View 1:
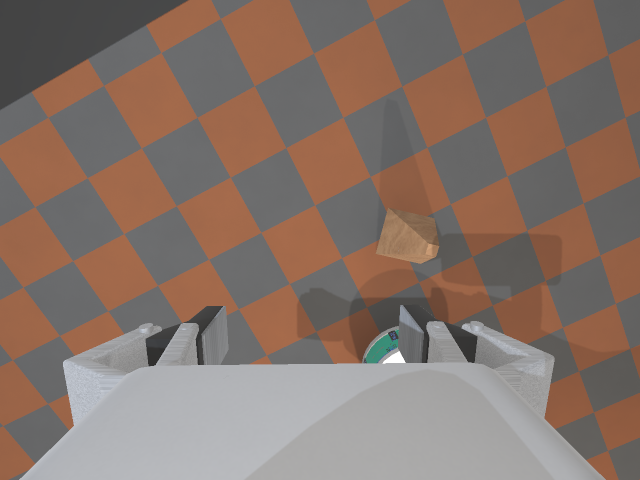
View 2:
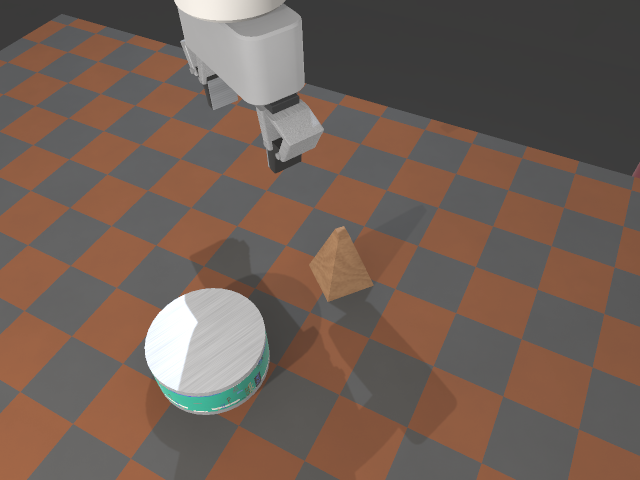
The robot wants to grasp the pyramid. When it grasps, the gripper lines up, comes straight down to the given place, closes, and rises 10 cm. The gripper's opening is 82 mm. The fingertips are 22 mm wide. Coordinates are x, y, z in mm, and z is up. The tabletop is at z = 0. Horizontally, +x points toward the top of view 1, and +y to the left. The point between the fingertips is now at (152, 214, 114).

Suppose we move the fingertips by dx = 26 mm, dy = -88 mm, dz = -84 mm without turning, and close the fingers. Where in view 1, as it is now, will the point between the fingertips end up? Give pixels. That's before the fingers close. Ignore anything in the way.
(427, 241)

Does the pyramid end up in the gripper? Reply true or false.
true
